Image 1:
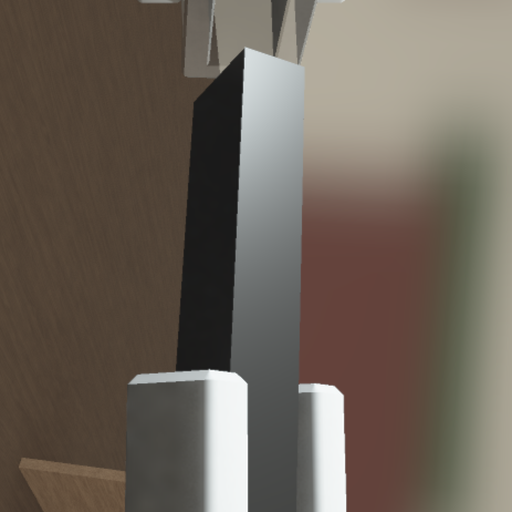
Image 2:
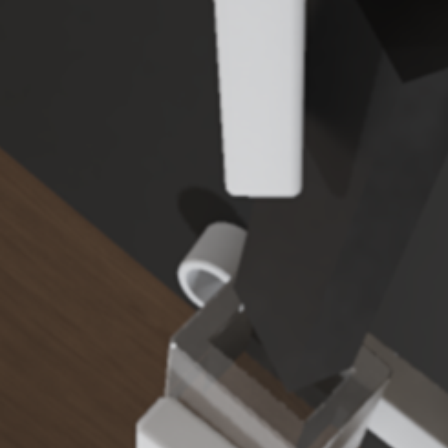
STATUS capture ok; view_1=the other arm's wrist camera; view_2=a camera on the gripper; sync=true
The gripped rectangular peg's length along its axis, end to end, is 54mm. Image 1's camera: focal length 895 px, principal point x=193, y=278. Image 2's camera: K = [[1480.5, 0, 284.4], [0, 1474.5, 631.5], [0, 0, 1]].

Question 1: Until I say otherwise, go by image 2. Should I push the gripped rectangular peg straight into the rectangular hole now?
Not yet. Swing the gripped rectangular peg's rear end 3.0 deg nearer to the camera, pivoting on its tip. Turn it 23.0 deg anticlockwise, as seen from its rear end. Then push it straight in.
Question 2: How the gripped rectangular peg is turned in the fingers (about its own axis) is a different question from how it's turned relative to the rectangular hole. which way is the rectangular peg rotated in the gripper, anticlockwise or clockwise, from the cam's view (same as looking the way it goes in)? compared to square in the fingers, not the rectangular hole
anticlockwise
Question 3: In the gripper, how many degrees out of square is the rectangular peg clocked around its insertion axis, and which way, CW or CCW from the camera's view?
27.5° CCW
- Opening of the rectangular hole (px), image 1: x=246, y=32
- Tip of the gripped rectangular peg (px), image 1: x=247, y=85
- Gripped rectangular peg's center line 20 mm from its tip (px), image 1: x=240, y=237
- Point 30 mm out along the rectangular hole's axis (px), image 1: x=252, y=257
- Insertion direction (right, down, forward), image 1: [0.00, -0.94, 0.34]
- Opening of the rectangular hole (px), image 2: x=282, y=355
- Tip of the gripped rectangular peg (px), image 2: x=292, y=328
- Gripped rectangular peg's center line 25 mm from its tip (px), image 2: x=334, y=205
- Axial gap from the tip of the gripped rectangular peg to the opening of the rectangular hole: 8 mm
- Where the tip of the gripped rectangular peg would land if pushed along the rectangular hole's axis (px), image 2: x=284, y=356
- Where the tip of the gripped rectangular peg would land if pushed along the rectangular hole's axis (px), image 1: x=245, y=31
